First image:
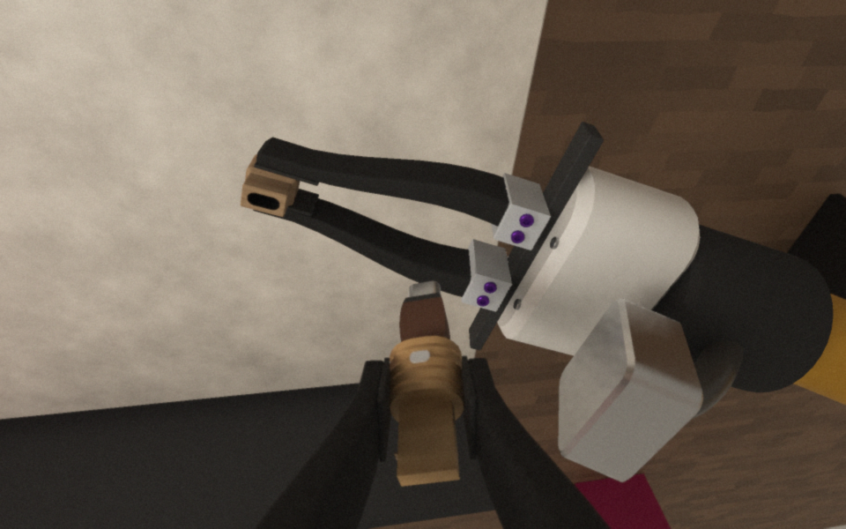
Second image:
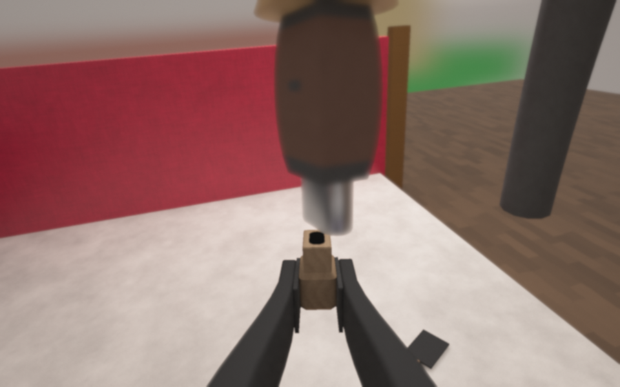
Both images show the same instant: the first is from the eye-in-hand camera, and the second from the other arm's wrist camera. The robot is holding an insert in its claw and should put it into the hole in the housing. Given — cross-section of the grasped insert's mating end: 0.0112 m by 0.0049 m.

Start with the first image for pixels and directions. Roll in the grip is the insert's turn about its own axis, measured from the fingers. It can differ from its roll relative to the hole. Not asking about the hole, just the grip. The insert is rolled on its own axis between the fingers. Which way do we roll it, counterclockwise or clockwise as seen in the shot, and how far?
Clockwise, 10°

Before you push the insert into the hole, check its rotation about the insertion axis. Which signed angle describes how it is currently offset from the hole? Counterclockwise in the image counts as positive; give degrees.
+30°

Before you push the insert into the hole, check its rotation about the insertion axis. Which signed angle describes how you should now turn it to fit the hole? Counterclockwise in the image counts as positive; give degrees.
-30°

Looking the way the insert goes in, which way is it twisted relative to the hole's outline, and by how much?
Counterclockwise, 30°

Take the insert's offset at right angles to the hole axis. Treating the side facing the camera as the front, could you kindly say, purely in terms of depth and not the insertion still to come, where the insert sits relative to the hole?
Behind it

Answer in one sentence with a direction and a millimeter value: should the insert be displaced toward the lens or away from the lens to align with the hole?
It should be displaced 2 mm toward the lens.

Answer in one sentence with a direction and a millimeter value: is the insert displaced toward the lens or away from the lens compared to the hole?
It is displaced 2 mm away from the lens.

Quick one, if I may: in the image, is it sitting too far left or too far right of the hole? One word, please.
right

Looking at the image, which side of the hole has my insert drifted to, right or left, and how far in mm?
Right, 61 mm
